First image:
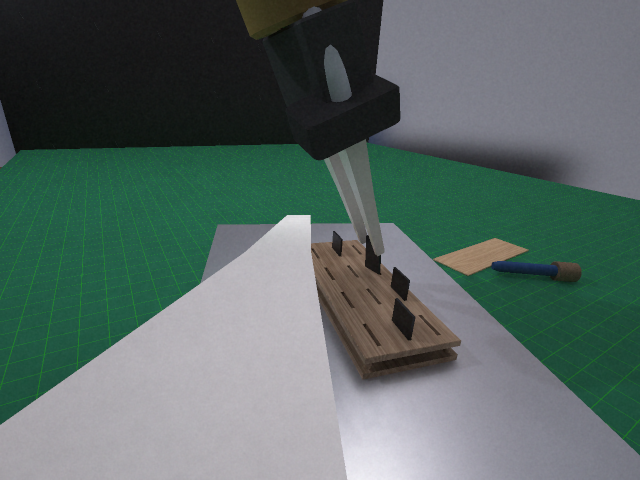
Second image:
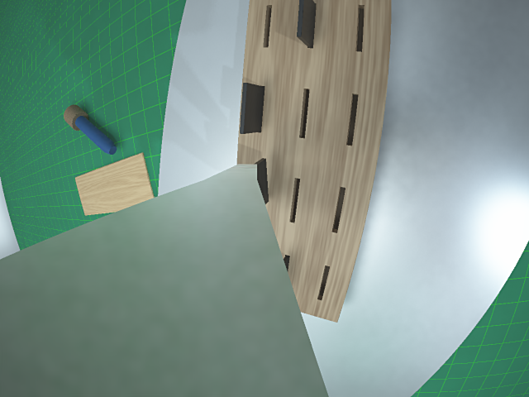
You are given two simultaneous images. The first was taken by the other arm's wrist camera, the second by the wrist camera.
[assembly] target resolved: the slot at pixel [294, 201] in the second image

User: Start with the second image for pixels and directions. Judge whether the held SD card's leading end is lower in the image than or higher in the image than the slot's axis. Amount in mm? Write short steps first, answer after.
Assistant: Leading end at (265, 180), slot at (294, 201)
Gap along the axis ≈ 4.0 mm
Pushed straight in, it lands at (268, 178)
Its miss has a component of 19.5 px up in the image
Scale that way ≈ 1.82 px/mm
Offset = 19.5 / 1.82 = 10.7 mm
Answer: 10.7 mm higher
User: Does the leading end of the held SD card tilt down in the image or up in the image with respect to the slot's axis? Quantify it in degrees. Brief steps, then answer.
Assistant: Leading end at (265, 180)
10 mm back along its center line: (257, 187)
If it were straight, that would be at (257, 184)
The difference has a component of 3.0 px down in the image
At about 1.97 px/mm, that's 3.0 / 1.97 = 1.5 mm
Its tail end leans asin(1.5 / 10) = 9° that way, so its leading end points up in the image
Answer: 9° up
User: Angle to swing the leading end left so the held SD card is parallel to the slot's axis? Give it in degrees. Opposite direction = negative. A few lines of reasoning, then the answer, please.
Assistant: Leading end at (265, 180)
10 mm back along its center line: (257, 187)
If it were straight, that would be at (257, 184)
The difference has a component of 0.2 px left
At about 1.85 px/mm, that's 0.2 / 1.85 = 0.1 mm
Its tail end leans asin(0.1 / 10) = 1° that way, so its leading end points right
Answer: 1
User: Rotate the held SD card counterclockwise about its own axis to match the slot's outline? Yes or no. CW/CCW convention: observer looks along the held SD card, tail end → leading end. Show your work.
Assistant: Across its leading end, its midline runs from (264, 158) to (267, 200)
Matched to the slot, that would run from (266, 158) to (265, 200)
So it's rolled about 5° counterclockwise
Answer: no
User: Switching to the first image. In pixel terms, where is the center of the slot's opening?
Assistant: (352, 271)
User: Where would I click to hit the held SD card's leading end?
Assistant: (372, 270)
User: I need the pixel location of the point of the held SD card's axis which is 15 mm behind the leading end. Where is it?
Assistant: (373, 255)
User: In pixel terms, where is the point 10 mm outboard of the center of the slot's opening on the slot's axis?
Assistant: (353, 261)
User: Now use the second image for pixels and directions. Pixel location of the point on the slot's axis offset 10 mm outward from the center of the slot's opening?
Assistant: (288, 206)
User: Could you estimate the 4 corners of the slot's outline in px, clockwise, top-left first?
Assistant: (294, 177), (300, 178), (294, 223), (289, 221)
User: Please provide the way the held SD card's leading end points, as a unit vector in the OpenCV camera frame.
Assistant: [0.41, -0.41, 0.81]
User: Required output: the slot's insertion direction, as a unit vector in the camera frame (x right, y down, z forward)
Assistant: [0.40, -0.27, 0.87]
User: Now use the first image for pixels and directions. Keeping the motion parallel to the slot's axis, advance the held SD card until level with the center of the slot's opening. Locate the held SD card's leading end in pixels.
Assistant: (371, 274)
